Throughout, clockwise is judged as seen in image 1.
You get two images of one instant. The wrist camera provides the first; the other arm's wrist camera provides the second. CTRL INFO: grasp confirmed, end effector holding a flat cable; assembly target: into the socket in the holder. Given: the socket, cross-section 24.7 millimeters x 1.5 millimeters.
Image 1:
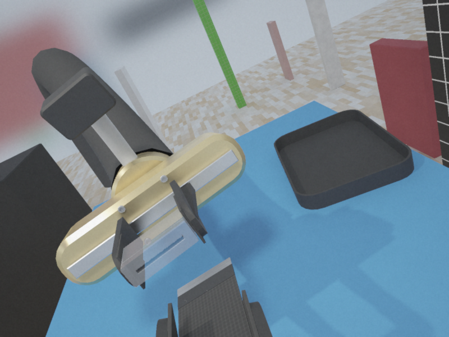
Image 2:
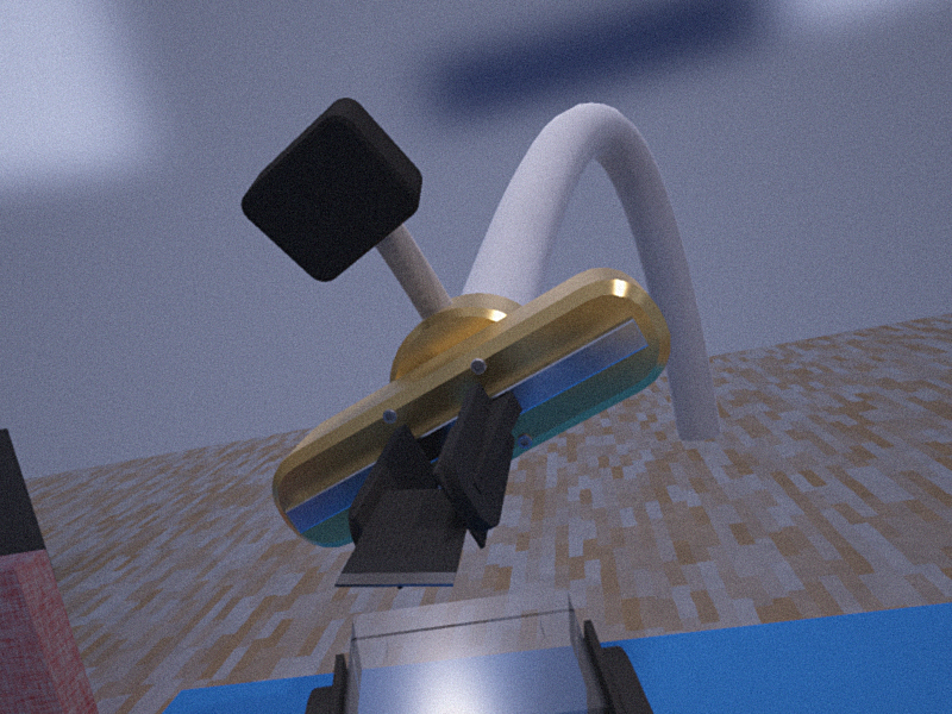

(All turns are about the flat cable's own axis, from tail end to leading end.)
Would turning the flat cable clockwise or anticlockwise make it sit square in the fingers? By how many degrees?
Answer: Clockwise, 27°

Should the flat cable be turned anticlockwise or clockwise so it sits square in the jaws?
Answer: Clockwise

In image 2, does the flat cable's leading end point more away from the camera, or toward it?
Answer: Toward
